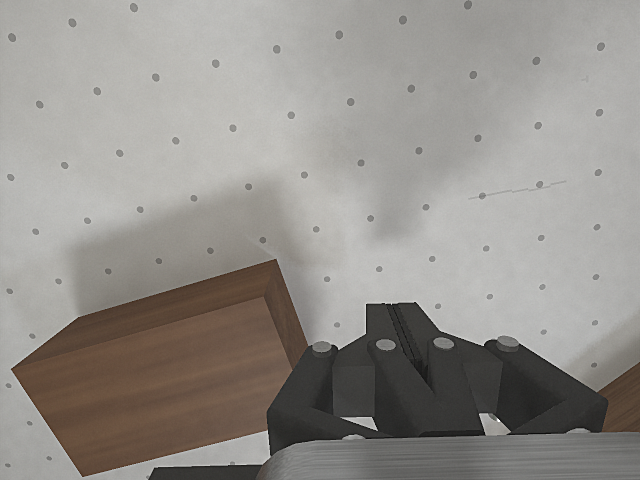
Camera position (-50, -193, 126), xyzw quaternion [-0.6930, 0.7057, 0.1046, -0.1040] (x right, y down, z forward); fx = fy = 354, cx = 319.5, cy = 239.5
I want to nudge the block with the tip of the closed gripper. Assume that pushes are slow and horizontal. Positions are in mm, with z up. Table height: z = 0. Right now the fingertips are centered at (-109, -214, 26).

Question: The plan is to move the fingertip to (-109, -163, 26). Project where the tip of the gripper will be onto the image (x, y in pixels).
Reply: (228, 326)

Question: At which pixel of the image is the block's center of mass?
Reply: (183, 363)

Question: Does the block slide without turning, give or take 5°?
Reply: No.

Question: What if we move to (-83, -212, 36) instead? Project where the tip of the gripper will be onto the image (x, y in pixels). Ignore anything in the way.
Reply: (392, 257)

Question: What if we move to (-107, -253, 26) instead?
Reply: (512, 316)

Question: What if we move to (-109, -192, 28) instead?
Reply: (321, 327)

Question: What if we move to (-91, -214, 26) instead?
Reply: (393, 271)

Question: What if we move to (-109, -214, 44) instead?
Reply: (403, 357)

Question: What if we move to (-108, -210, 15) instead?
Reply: (370, 304)
